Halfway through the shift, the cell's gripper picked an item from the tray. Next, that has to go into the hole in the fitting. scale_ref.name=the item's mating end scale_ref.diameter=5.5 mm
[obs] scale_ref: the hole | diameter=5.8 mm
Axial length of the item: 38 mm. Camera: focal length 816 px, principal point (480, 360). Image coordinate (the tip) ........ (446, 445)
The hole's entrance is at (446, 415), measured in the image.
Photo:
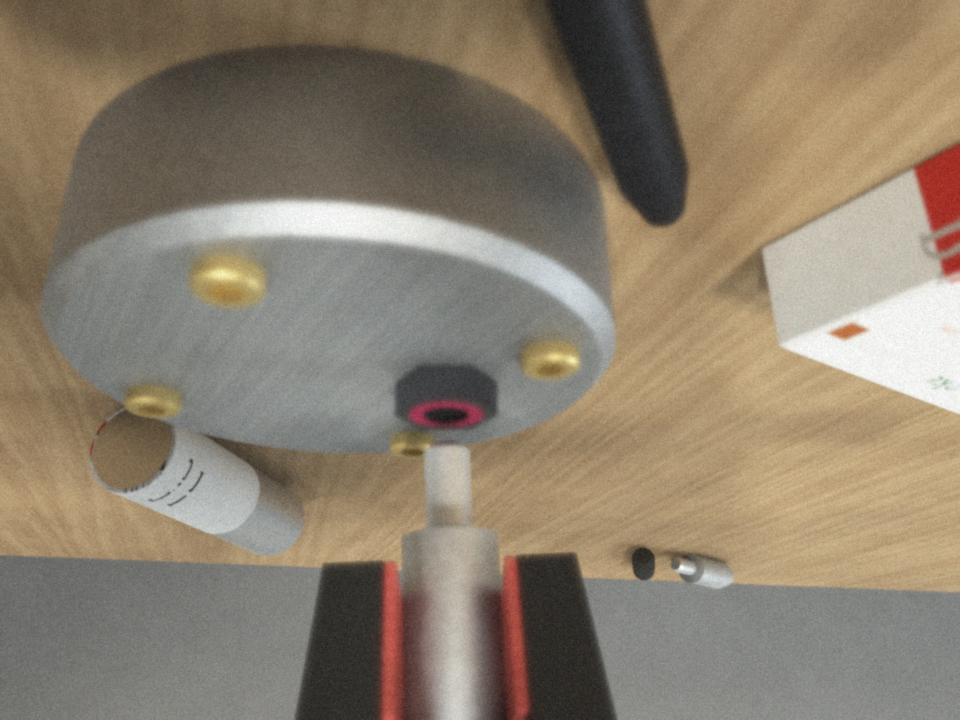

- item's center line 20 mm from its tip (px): (452, 617)
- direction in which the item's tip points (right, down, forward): [-0.05, -0.91, 0.40]
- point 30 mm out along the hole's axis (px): (445, 676)
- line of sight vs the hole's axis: 70°
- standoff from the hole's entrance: 3.8 mm
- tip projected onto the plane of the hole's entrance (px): (447, 416)
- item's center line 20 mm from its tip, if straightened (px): (446, 617)

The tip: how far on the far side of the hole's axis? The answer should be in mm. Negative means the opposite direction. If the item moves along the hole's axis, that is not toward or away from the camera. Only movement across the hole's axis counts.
0.5

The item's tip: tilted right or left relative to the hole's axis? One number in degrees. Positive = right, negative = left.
-2

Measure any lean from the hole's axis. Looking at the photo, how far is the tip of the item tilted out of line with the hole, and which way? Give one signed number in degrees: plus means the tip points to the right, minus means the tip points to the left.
-2°

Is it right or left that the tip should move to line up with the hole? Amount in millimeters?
0.1 mm left
